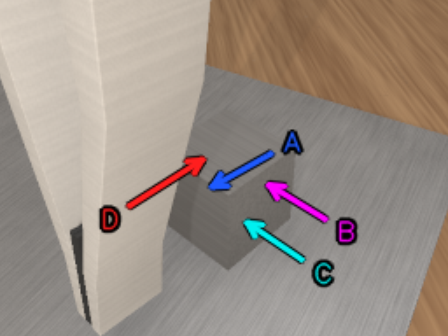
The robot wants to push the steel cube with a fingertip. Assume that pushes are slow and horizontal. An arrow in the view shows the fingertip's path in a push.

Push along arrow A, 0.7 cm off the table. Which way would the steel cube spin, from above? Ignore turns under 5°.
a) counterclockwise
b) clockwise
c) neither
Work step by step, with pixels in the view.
The push goes from (271, 153) to (212, 186).
In the view, it goes mostly left.
The center of mass is at (227, 185). Projected to the push's height, it's at (226, 206).
The push's line passes above the center of mass.
Pushing left, above the center of mass, turns it counterclockwise.
Answer: a
